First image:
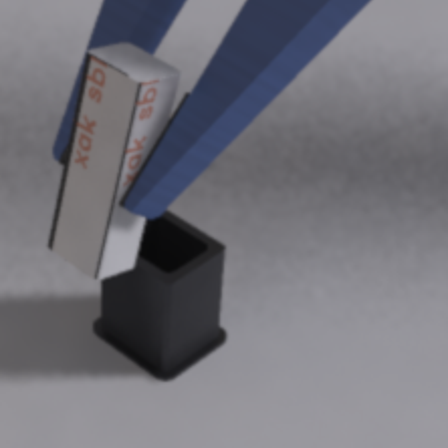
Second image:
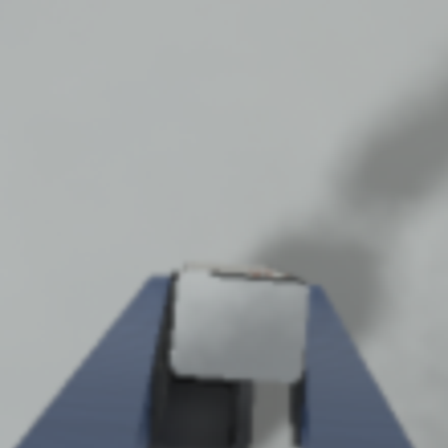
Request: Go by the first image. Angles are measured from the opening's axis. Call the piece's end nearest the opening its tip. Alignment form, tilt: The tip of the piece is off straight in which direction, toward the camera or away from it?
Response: The tip is off straight by 11° toward the camera.
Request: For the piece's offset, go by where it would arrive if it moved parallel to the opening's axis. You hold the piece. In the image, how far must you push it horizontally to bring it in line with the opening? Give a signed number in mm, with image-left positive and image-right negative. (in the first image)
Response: -16.7 mm
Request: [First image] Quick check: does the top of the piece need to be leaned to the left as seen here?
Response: Yes.
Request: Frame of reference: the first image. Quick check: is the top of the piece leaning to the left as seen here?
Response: No.
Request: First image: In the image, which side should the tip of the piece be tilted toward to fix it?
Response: Right
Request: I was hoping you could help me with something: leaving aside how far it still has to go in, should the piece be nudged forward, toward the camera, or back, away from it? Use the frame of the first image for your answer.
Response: back
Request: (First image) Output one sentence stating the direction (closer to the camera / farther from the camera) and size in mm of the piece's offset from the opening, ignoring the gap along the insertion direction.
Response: The piece is 8.3 mm closer to the camera.
